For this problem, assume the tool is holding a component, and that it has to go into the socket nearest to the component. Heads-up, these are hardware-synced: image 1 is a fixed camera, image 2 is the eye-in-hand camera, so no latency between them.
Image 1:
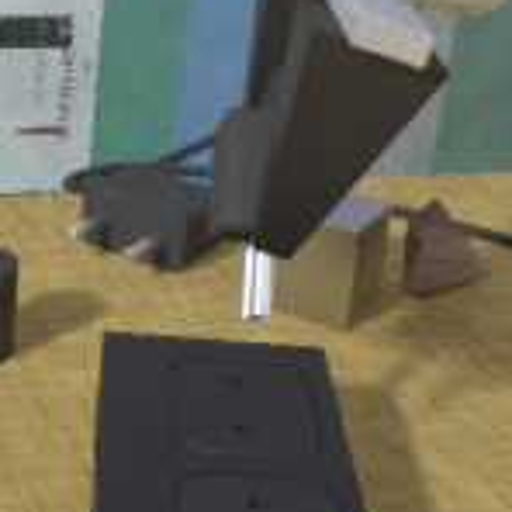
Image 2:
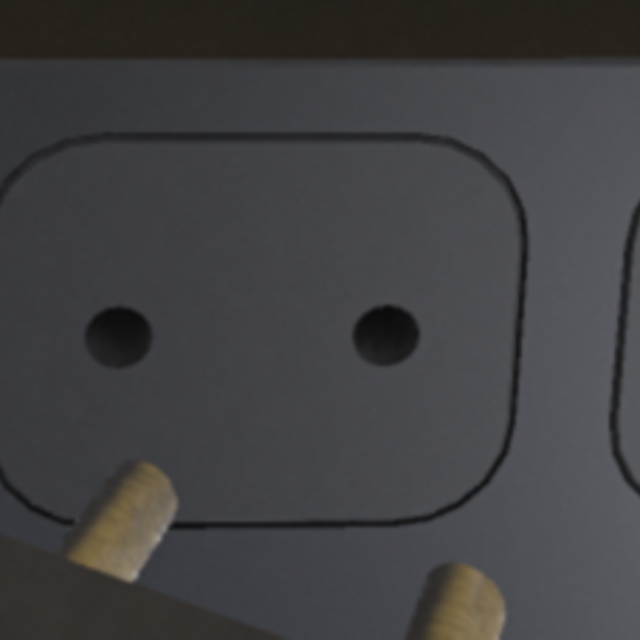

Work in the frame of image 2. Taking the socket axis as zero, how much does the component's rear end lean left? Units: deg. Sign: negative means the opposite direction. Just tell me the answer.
+27
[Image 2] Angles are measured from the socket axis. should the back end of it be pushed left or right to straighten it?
right
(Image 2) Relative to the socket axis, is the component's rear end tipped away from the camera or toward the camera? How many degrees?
Toward, 7°
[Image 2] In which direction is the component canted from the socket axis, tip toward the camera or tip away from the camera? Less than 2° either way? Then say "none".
Away
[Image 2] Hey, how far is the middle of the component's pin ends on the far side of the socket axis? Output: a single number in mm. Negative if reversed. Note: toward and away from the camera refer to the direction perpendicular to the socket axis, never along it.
+0.1
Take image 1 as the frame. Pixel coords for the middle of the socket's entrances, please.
[243, 404]
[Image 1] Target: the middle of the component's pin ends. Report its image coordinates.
[253, 318]
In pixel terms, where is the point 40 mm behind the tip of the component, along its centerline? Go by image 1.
[265, 126]
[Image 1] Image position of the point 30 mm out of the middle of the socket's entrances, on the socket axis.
[259, 274]
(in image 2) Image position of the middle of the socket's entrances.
[252, 336]
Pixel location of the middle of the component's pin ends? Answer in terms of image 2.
[298, 538]
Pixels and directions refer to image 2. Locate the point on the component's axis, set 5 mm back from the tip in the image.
[268, 597]
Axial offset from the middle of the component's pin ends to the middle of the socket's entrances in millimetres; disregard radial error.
20.1 mm
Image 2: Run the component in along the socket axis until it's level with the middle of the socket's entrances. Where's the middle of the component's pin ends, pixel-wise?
[252, 337]
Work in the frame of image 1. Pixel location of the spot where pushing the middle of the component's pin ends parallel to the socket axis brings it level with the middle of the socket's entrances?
[243, 404]
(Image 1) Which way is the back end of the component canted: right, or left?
It's canted left.
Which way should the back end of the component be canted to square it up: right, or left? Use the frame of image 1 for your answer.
It should be canted right.
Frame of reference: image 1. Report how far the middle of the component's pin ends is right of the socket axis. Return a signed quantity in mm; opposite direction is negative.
-0.1
